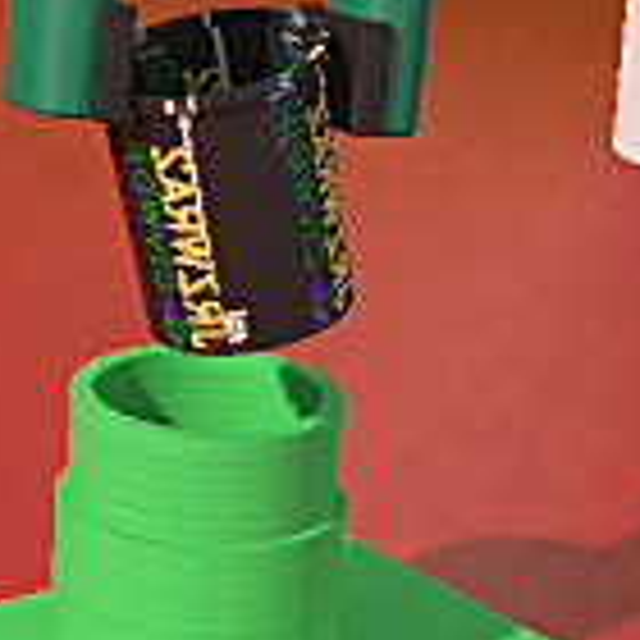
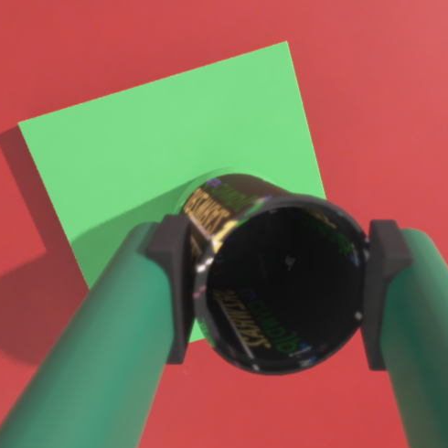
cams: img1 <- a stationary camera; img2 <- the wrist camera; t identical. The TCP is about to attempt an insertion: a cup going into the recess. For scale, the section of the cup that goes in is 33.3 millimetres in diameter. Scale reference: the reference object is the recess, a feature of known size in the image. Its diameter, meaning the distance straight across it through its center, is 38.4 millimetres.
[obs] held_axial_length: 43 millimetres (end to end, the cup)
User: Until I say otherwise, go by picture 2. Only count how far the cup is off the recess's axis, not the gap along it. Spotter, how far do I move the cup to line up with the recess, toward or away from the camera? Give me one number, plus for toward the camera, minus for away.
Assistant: -17 mm

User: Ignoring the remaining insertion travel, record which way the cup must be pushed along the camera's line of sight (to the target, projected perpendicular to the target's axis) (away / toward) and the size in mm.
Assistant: Away, 17 mm

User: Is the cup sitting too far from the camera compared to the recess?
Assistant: No

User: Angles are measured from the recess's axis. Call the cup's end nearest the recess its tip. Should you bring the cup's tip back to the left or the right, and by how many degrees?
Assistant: The right, 13.5°

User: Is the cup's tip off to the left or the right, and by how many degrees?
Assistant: The left, 13.5°
